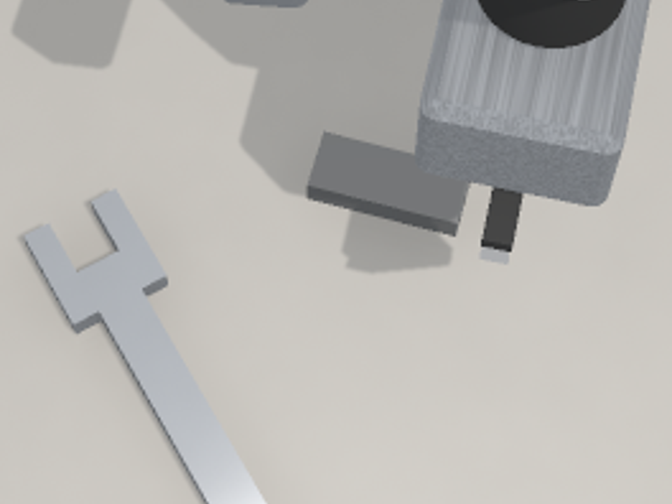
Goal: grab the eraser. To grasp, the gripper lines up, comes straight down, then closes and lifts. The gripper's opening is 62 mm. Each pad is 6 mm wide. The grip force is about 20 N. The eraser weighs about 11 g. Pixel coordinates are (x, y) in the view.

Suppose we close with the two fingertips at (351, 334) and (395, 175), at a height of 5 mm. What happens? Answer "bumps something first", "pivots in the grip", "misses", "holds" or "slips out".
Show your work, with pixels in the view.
Way in: a finger hits the eraser at (390, 161).
Answer: bumps something first
